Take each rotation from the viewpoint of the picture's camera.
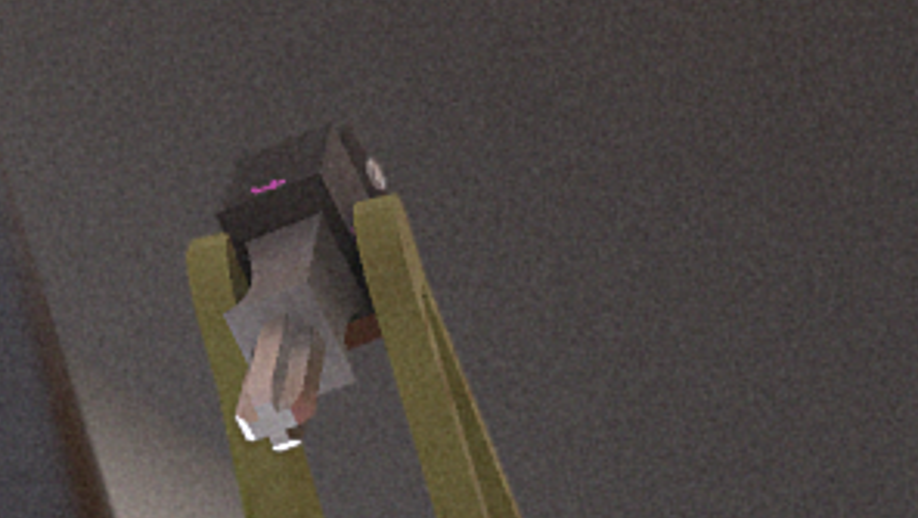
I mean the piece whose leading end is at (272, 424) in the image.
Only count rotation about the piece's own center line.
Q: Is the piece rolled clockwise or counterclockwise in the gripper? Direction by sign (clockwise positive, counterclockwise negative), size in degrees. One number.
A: -9

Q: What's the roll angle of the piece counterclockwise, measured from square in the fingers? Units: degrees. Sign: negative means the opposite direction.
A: 9
